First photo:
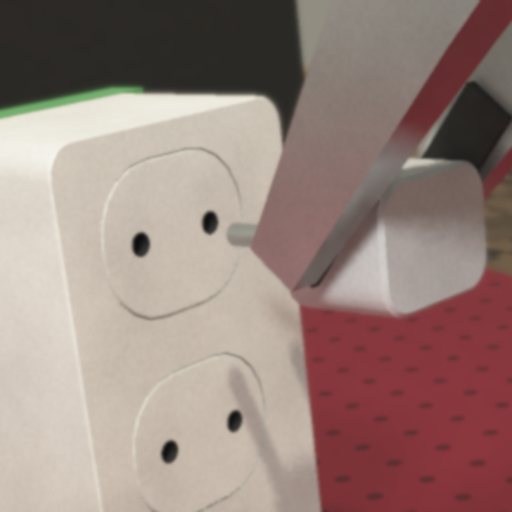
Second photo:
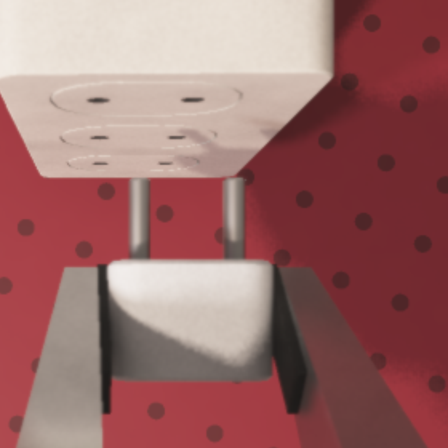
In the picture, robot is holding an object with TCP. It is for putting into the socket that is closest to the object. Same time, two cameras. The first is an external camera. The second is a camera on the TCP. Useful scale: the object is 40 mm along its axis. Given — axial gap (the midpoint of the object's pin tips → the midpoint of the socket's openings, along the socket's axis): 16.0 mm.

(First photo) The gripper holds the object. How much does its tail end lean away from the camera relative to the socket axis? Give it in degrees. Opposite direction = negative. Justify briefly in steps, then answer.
Tip at (266, 224)
30 mm back along its center line: (392, 234)
If it were straight, that would be at (392, 234)
The difference has a component of 0.0 px toward the camera
At about 3.32 px/mm, that's 0.0 / 3.32 = 0.0 mm
Its tail end leans asin(0.0 / 30) = 0° that way
So: 0

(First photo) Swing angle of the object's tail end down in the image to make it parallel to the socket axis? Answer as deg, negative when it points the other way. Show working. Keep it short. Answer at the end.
Tip at (266, 224)
30 mm back along its center line: (392, 234)
If it were straight, that would be at (392, 234)
The difference has a component of 0.0 px up in the image
At about 5.62 px/mm, that's 0.0 / 5.62 = 0.0 mm
Its tail end leans asin(0.0 / 30) = 0° that way
So: 0

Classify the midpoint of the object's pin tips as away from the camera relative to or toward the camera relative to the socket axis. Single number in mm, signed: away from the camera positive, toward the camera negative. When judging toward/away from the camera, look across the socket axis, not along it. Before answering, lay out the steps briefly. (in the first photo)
The first photo: tip at (266, 224), socket at (176, 233)
The second photo: tip at (187, 178), socket at (145, 100)
Let g be the gap along the axis, d the offset away from the first photo's camera, and s the offset downward in the first photo
s ≈ -3.3 mm
In the first photo it looks 16.7 mm out along the axis: 0.71 g + 0.7 d + 0.01 s = 16.7
In the second photo it looks 8.3 mm across the axis (right is positive): 0.95 d - 0.32 s = 8.3
Solving: g = 16.0 mm, d = 7.6 mm
So: 7.6
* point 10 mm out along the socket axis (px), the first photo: (214, 236)
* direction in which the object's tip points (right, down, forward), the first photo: [-0.81, -0.13, 0.57]
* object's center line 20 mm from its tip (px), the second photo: (187, 278)
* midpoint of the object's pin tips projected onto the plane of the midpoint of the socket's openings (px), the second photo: (186, 98)
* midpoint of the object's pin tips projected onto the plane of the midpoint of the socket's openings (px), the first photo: (205, 218)
